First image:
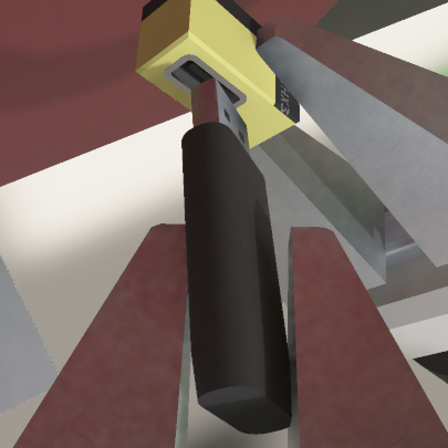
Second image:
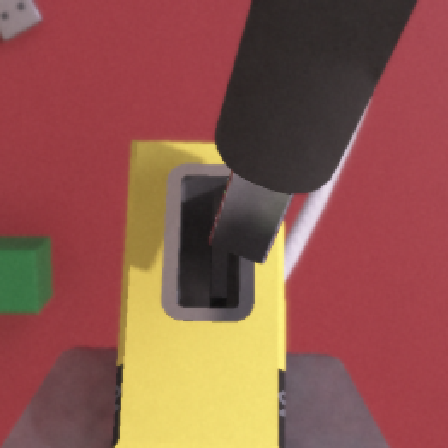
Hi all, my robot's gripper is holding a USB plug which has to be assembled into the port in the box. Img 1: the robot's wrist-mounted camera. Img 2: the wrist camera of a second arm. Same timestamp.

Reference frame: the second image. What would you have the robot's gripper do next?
Swing the USB plug's tail end 9° to the left, pivoting on its tip. Turn it 17° anticlockwise, as seen from its tail end. Shift the USB plug 0.36 cm to the left. Then slide it straight in.
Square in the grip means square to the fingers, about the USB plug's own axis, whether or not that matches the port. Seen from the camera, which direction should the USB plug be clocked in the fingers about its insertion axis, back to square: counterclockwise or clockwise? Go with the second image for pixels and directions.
clockwise
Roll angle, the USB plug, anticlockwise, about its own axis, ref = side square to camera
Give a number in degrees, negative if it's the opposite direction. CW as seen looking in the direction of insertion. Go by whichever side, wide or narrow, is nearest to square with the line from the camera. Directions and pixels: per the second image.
0
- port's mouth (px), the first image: [206, 86]
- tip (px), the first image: [219, 107]
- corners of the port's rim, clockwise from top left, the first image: [169, 73], [190, 58], [241, 98], [220, 111]
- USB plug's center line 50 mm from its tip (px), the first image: [246, 386]
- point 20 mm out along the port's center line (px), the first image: [200, 182]
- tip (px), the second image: [258, 194]
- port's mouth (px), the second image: [209, 240]
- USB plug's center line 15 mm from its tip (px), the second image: [311, 54]
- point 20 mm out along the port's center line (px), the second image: [216, 72]
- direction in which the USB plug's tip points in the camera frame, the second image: [-0.15, 0.36, 0.92]
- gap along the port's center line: 0.67 cm
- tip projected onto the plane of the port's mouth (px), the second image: [252, 241]
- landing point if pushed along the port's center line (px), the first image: [220, 76]
